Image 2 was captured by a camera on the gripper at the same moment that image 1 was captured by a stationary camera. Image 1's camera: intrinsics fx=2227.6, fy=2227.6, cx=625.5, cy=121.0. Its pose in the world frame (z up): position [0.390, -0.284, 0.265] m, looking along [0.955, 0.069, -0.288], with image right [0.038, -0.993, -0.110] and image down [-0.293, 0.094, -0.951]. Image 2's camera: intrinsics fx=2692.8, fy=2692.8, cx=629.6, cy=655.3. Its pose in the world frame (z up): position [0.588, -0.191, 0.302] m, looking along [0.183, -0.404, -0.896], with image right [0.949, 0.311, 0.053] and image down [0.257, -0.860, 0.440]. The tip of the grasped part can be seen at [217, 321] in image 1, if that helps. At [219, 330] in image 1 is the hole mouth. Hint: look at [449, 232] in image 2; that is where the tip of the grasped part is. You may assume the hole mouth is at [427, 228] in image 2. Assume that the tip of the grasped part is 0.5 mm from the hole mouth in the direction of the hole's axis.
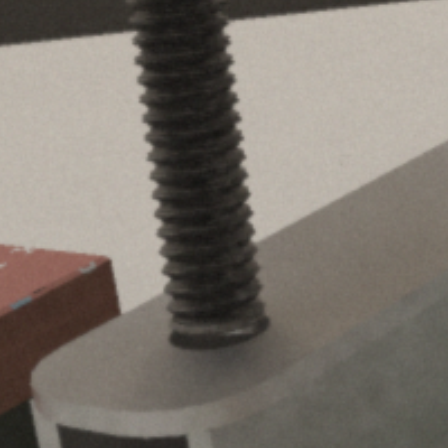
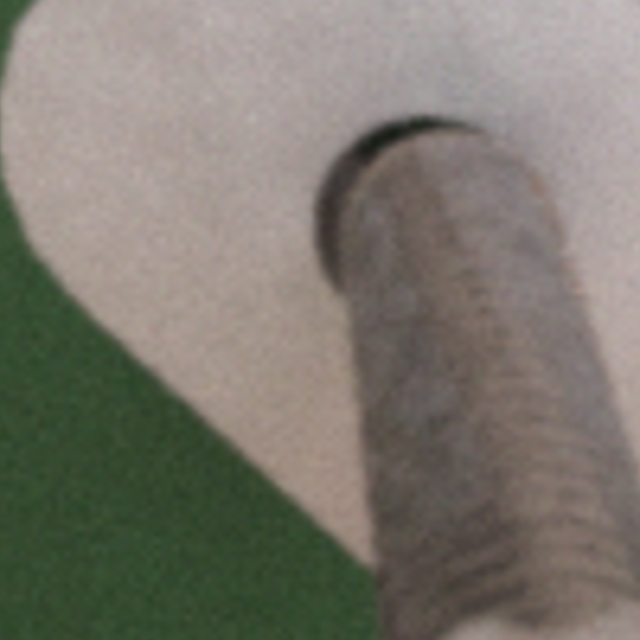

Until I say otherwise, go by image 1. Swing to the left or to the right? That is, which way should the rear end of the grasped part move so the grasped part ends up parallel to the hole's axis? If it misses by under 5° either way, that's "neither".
neither
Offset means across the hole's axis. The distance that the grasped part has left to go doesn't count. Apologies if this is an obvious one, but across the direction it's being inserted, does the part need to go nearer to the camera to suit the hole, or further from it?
nearer
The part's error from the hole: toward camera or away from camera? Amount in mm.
Away from camera, 1.0 mm.
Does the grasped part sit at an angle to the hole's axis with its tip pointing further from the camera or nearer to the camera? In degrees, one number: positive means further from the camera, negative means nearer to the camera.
-4
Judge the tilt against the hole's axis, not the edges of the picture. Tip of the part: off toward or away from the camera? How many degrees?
Toward, 4°
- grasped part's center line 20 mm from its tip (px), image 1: [193, 129]
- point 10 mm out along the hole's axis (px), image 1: [203, 237]
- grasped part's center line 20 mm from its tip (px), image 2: [486, 412]
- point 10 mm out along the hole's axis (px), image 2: [424, 300]
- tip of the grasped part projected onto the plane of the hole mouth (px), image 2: [449, 228]
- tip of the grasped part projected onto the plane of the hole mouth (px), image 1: [218, 326]
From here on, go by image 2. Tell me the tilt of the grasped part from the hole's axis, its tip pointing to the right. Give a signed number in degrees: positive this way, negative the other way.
-5
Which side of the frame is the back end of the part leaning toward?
Right
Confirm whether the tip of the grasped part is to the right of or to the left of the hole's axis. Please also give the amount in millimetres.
1.0 mm right
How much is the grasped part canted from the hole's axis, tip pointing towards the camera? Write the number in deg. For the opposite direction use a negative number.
2
